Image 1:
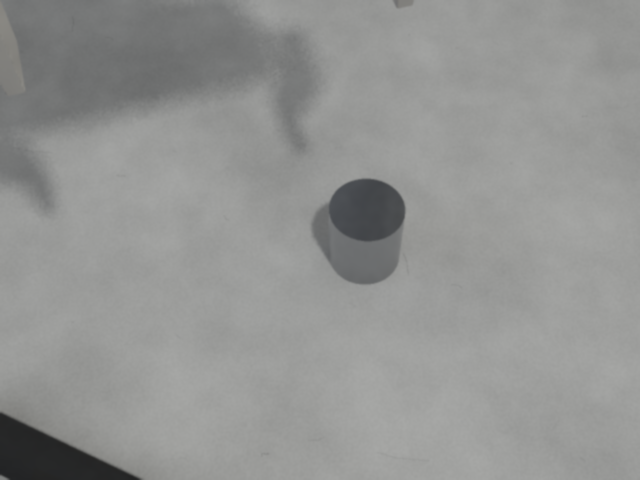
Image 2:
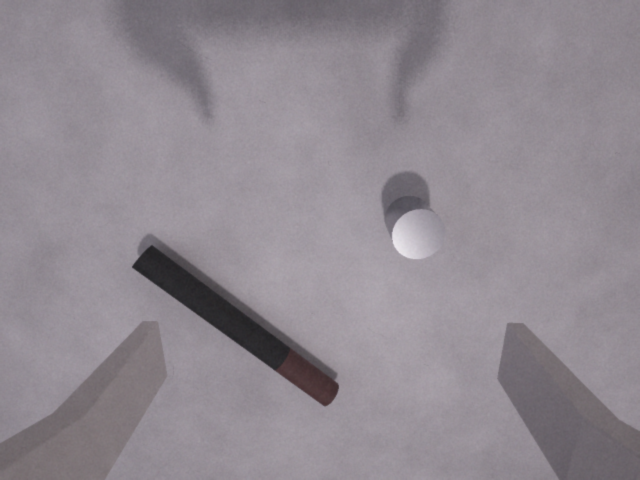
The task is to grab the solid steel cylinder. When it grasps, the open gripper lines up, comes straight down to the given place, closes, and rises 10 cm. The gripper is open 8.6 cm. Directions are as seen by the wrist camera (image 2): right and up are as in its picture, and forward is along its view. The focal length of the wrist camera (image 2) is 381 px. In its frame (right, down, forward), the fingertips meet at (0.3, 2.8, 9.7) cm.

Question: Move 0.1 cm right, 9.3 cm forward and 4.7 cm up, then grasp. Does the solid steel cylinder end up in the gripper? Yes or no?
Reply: No

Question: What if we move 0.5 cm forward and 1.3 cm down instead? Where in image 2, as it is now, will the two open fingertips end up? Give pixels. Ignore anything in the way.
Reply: (169, 392) and (492, 395)

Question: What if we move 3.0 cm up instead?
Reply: (161, 234) and (500, 233)
